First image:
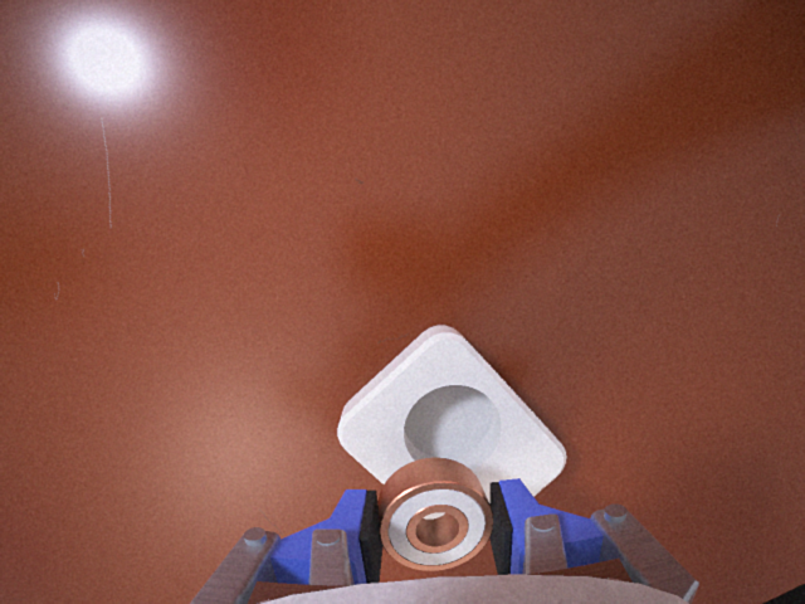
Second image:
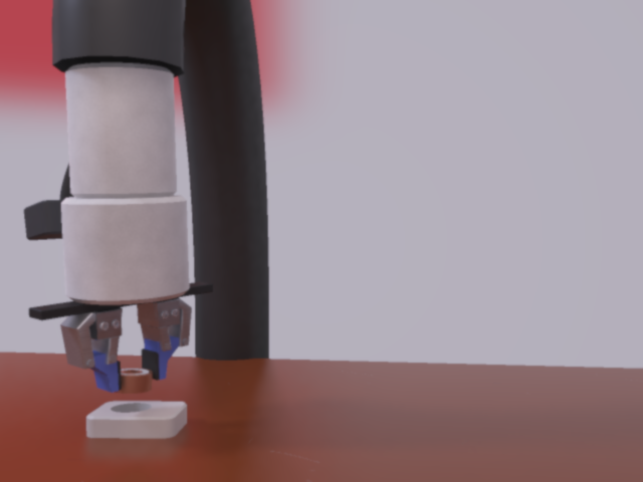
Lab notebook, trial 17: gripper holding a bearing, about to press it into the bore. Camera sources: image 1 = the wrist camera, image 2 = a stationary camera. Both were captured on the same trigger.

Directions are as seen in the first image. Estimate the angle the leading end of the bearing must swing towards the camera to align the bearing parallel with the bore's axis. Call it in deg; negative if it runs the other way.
-2

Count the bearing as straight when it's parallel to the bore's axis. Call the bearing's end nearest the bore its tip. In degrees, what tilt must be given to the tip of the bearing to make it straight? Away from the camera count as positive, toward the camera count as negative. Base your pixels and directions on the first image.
+2°

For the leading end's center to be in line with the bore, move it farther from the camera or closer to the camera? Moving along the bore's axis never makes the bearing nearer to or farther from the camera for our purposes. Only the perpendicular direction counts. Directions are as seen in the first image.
Closer

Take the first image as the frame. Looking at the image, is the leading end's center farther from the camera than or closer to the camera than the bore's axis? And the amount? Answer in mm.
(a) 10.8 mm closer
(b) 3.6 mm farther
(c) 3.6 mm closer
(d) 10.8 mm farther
d
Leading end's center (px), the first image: (431, 503)
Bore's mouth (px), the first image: (453, 431)
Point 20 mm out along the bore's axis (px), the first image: (464, 464)
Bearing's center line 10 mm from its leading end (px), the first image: (436, 526)
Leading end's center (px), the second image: (131, 389)
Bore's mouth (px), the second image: (131, 407)
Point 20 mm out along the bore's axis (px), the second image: (130, 377)
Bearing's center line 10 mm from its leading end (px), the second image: (131, 373)
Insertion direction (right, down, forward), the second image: [0.01, 1.00, 0.02]
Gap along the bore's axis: 15.5 mm
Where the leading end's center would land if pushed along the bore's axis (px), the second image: (131, 412)
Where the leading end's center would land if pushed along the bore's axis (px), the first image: (426, 474)
